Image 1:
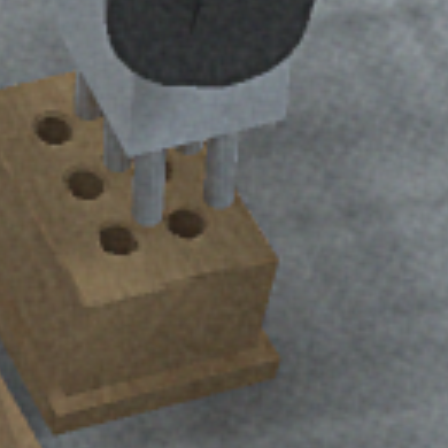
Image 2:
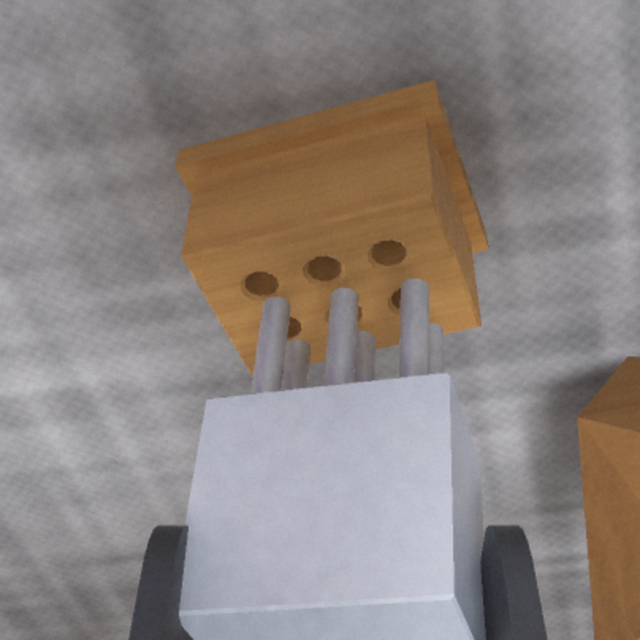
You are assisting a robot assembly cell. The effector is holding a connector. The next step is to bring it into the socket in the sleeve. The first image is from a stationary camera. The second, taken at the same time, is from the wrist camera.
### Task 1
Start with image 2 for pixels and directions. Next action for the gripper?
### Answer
Tilt the connector's rear end 2.8 degrees right and 5.6 degrees toward the camera, pivoting on its tip. Turn it 3.6 degrees counterclockwise, as seen from its rear end. Move the connector 2 mm left and 2 mm away from the camera. Then push it straight in.
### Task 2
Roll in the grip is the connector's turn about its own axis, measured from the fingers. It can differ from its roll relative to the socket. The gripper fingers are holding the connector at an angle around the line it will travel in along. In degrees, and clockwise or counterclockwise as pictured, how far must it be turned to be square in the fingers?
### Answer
15.5 degrees, clockwise
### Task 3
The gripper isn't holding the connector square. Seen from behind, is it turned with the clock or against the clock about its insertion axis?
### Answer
It's turned against the clock.
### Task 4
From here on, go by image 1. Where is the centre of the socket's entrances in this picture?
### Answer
[119, 174]
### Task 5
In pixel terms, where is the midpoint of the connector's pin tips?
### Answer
[152, 153]
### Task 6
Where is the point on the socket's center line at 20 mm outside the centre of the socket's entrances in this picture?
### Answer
[146, 50]
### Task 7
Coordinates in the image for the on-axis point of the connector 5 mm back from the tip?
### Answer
[154, 120]
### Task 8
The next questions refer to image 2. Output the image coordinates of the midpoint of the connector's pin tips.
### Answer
[353, 318]
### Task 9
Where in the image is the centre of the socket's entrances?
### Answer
[335, 294]
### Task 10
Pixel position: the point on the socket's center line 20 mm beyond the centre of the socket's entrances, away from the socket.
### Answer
[332, 430]
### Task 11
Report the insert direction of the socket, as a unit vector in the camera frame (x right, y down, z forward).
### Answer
[0.01, -0.62, 0.78]
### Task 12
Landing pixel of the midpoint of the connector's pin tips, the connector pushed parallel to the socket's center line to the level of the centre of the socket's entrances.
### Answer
[353, 280]
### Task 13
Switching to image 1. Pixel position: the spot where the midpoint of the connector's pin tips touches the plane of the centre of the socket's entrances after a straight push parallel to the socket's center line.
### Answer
[144, 190]
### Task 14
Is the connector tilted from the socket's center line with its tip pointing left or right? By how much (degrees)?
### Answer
Right, 6.1 degrees
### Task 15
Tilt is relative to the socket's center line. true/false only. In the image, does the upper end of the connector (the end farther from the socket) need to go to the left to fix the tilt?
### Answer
false
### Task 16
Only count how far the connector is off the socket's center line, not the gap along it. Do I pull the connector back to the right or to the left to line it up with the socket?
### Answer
left
